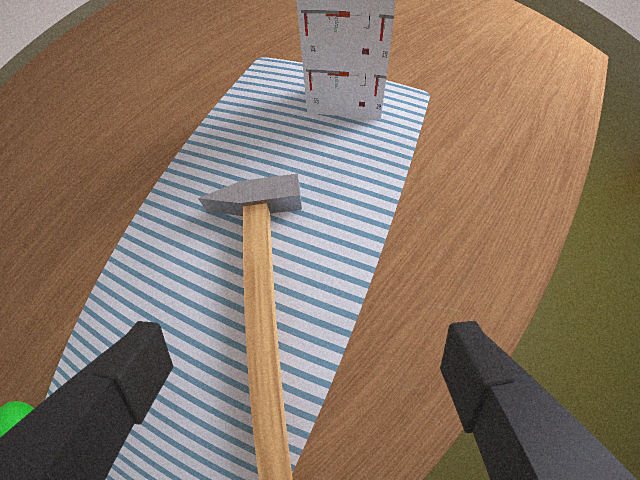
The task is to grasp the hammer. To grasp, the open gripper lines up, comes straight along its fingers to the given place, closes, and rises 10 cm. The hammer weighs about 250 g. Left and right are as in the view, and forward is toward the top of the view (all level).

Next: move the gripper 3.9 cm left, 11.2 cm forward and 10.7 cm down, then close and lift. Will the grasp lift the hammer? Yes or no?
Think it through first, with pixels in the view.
Open fingertips: (209, 217) and (326, 213)
Their height above the table: 1.3 cm
Way in: clear.
The fingers overlap it by 1.2 cm from their tips.
Width at the pads: 1.9 cm
Once gripped, the pads press on it about 5° from head-on.
Weight: about 250 g
Center of mass: (259, 214)
The pads can hold that.
Answer: Yes

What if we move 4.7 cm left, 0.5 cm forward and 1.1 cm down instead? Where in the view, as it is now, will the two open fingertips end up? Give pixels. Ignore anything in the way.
(90, 327) and (299, 343)

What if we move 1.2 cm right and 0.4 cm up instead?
(195, 347) and (483, 342)

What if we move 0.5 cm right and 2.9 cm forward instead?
(190, 266) and (448, 262)

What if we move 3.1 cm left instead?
(100, 337) and (348, 353)

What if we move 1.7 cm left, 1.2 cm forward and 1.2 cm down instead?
(148, 316) and (385, 321)

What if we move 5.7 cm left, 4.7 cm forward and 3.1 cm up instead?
(38, 192) and (254, 168)

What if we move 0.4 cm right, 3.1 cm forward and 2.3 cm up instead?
(159, 233) and (466, 227)

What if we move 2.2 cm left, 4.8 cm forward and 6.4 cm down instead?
(196, 276) and (357, 276)
